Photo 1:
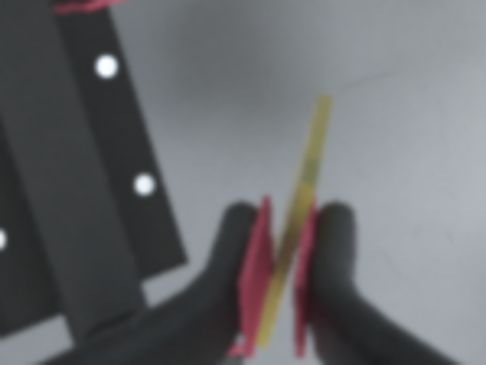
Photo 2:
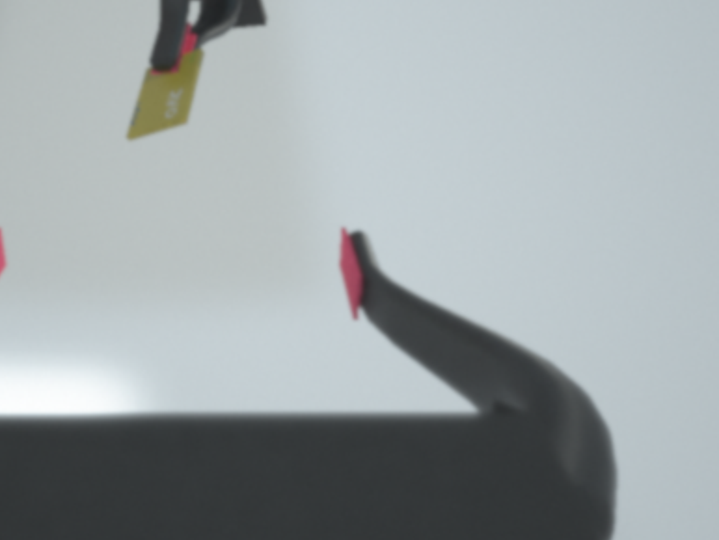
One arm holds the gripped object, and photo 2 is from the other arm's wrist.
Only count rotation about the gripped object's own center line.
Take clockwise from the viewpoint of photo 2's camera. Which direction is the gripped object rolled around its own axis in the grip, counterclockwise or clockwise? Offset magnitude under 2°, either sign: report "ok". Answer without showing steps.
counterclockwise

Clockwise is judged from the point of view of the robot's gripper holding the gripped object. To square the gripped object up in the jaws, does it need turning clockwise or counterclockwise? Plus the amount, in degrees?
counterclockwise, 17°

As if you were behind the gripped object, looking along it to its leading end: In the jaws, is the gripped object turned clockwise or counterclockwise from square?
clockwise

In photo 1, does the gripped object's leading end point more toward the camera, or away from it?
away
